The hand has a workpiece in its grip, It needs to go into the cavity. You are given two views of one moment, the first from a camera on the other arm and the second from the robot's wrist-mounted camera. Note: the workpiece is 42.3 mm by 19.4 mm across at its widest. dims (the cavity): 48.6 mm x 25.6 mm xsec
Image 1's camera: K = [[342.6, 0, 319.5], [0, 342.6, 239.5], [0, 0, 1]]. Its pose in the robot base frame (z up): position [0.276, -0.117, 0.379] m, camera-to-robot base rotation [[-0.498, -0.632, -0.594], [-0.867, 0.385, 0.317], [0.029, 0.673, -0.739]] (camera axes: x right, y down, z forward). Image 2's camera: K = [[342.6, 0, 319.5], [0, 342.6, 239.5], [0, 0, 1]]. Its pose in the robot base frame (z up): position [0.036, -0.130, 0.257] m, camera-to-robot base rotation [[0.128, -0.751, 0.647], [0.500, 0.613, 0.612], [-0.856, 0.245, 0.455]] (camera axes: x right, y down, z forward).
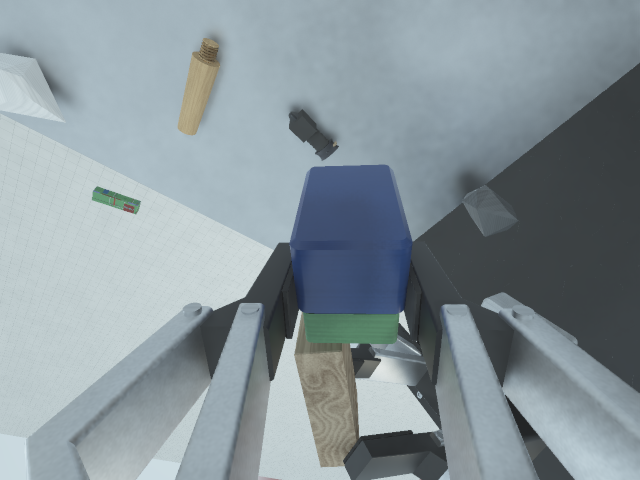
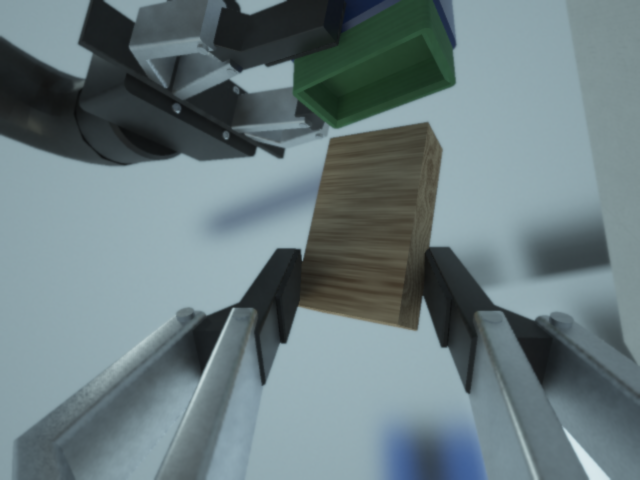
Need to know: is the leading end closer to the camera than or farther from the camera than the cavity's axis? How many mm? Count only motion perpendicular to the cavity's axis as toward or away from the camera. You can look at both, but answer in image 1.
closer, 1 mm
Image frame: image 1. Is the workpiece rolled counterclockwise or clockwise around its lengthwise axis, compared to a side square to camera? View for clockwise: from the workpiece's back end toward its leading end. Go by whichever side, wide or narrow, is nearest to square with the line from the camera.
counterclockwise
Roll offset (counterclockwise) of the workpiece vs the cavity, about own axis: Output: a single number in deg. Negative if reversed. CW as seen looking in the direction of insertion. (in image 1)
-1
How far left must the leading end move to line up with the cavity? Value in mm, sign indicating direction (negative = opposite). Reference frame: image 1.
-14
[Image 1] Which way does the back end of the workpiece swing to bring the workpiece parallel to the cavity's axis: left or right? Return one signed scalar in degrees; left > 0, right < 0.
5
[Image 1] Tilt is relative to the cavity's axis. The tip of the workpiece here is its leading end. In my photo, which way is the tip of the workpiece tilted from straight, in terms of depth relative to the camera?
Away from the camera
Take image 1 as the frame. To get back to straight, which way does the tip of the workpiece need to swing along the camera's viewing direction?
Toward the camera
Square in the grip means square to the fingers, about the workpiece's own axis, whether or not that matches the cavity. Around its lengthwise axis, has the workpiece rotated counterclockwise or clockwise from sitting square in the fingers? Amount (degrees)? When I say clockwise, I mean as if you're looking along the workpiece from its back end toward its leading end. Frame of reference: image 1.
counterclockwise, 27 degrees
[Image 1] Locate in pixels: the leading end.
(320, 318)
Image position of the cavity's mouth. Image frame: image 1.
(350, 289)
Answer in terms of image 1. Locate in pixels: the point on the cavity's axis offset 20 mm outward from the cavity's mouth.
(350, 322)
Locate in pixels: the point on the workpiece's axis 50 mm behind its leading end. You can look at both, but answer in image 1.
(335, 397)
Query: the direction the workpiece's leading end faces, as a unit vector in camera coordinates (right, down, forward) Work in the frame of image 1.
[-0.15, -0.90, -0.41]
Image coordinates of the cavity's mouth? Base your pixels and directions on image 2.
(372, 89)
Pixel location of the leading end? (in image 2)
(384, 142)
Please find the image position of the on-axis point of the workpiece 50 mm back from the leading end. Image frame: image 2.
(363, 259)
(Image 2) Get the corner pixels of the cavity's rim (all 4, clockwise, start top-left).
(303, 94), (422, 38), (445, 83), (337, 124)
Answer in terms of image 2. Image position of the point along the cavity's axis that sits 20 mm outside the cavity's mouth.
(373, 135)
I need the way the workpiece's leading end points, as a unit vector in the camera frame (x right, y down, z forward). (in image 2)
[0.20, -0.95, 0.22]
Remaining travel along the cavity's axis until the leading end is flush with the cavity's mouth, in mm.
16 mm
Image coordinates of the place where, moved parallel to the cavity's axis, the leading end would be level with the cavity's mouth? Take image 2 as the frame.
(383, 107)
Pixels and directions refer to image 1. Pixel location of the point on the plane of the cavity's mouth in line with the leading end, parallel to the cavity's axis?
(318, 292)
